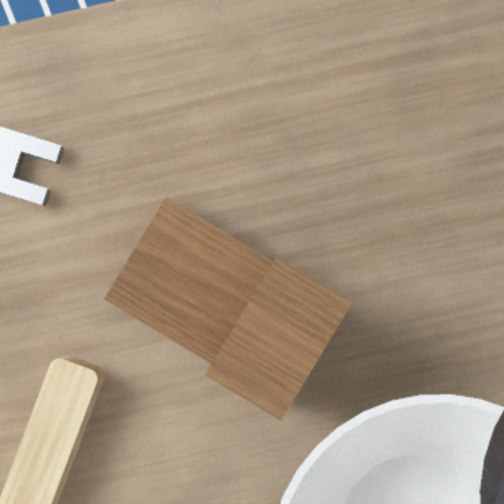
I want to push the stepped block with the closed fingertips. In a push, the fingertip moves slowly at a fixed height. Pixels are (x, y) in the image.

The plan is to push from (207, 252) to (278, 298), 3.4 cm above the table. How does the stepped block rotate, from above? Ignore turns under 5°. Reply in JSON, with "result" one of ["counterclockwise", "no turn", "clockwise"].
{"result": "clockwise"}
